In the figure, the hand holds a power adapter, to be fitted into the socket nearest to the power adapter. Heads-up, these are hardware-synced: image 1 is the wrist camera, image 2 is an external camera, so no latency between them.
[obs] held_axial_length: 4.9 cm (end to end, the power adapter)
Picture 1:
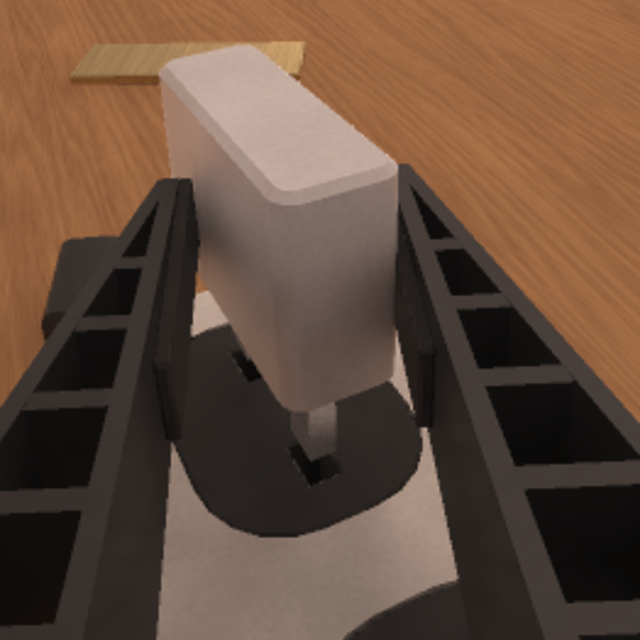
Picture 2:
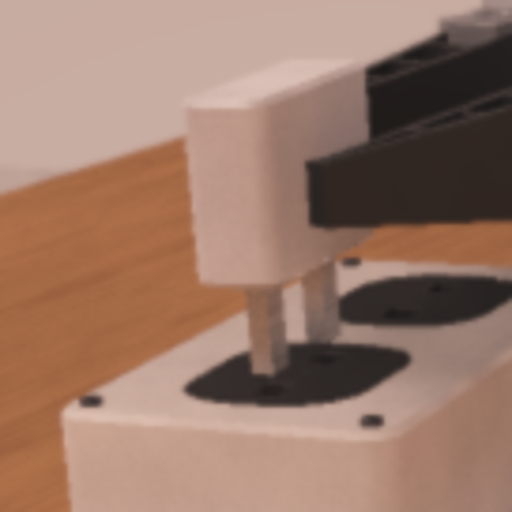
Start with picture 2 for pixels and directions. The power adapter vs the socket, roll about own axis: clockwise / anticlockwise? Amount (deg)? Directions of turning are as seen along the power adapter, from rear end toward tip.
0.0°
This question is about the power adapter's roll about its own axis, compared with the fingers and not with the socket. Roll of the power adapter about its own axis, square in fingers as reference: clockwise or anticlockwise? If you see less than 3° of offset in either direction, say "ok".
Anticlockwise
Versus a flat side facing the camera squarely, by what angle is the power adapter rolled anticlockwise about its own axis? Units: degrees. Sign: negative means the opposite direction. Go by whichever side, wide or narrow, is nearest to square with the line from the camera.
-26.7
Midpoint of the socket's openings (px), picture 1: (281, 406)
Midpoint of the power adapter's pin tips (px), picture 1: (280, 391)
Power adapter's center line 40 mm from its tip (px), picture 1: (266, 165)
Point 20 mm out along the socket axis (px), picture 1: (273, 304)
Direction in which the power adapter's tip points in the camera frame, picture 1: [0.07, 0.89, 0.45]
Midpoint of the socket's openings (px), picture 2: (299, 373)
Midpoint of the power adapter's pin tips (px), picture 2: (297, 356)
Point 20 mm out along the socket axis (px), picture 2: (291, 262)
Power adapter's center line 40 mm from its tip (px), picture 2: (279, 130)
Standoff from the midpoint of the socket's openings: 3.1 mm
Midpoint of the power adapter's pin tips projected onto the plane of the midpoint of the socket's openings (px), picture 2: (299, 373)
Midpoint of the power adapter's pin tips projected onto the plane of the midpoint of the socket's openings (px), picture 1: (281, 405)
